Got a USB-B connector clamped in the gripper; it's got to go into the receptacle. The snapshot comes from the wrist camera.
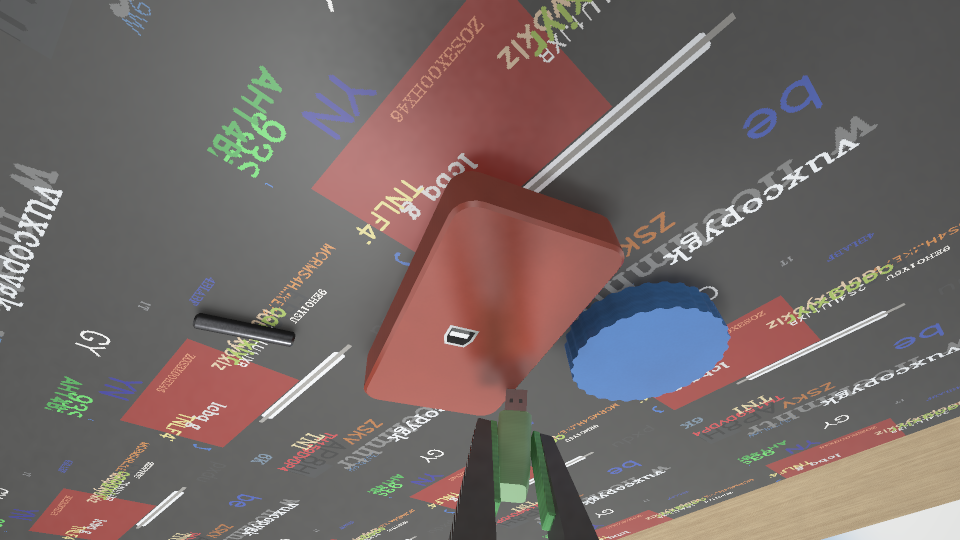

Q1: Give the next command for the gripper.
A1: Tilt the USB-B connector's back end 10.1° right and 9.1° away from the camera, pivoting on its leading end. Twist it 26.1° clockwise, as seen from its back end. Shift the USB-B connector 0.018 m left and 0.038 m towards the camera. Then slide it straight in.
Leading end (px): [516, 395]
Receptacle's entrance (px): [459, 336]
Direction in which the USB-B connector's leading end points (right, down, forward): [0.11, -0.58, 0.81]
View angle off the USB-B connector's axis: 50.2°
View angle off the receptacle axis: 51.7°
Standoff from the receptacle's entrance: 0.001 m
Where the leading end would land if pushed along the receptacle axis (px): [516, 392]
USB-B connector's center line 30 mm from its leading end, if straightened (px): [528, 472]
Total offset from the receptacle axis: 0.042 m
